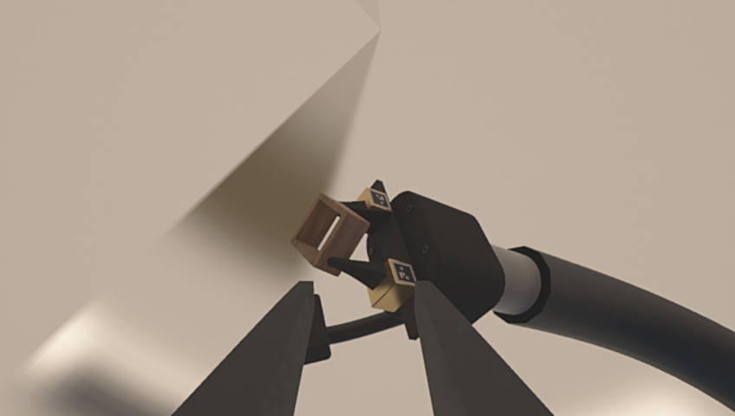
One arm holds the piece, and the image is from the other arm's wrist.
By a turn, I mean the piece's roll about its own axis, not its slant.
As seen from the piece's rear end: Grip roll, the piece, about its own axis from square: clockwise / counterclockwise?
clockwise
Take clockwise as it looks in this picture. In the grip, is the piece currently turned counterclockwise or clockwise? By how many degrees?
27.8 degrees counterclockwise
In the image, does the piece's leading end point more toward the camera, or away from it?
toward
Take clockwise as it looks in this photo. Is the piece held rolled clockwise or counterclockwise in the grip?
counterclockwise
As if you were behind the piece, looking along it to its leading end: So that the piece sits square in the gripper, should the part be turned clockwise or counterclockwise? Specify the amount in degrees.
27.8 degrees counterclockwise
